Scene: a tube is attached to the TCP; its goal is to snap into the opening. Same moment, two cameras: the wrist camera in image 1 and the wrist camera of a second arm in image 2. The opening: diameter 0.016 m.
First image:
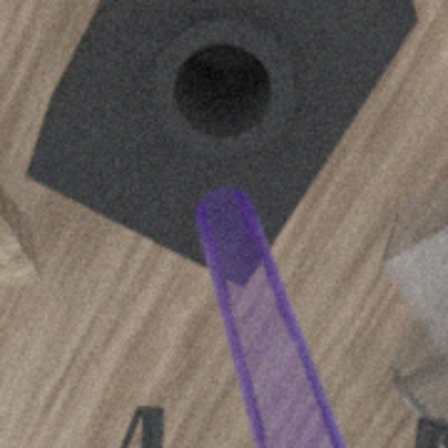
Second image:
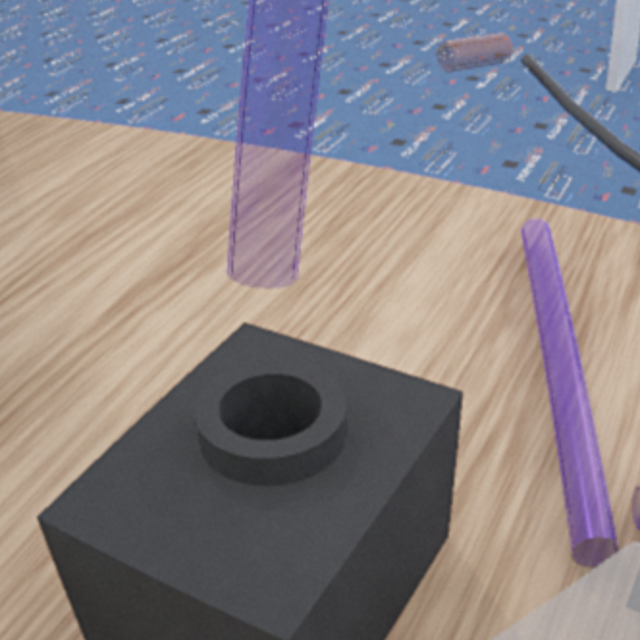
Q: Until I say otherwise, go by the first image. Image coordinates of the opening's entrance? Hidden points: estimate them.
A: x=222, y=91

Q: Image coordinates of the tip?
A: x=225, y=216

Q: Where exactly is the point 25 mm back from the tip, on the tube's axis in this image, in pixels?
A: x=243, y=271

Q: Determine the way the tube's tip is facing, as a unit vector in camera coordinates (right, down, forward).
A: [-0.08, -0.45, 0.89]

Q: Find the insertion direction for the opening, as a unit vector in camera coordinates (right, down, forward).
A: [0.05, -0.58, 0.81]

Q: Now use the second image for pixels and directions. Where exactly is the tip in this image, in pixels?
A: x=262, y=274

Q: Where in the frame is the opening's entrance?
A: x=270, y=405

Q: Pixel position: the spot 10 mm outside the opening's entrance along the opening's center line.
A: x=265, y=353

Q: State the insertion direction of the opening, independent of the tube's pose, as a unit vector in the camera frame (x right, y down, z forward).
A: [0.00, 0.76, 0.64]

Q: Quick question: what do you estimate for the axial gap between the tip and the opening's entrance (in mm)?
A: 28.5

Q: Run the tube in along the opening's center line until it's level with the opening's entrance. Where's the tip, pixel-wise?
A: x=275, y=442

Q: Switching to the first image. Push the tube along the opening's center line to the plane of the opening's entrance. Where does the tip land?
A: x=230, y=139

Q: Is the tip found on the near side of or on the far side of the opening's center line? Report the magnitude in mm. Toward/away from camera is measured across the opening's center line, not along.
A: 8.2 mm to the far side

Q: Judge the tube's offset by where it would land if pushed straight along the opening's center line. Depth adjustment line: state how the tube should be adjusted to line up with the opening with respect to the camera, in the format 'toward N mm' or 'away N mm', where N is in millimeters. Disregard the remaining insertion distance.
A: toward 8.2 mm

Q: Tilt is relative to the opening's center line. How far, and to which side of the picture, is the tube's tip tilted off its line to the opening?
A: 7° to the left

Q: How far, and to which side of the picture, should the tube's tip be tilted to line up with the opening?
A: 7° to the right

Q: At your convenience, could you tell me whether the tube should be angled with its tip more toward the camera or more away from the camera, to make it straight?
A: Toward

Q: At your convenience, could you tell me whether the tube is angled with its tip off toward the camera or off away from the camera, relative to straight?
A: Away

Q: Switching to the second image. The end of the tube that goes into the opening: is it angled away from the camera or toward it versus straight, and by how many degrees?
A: Toward the camera, 8°

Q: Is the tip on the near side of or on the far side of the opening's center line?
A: near side

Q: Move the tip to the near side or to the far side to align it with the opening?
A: far side
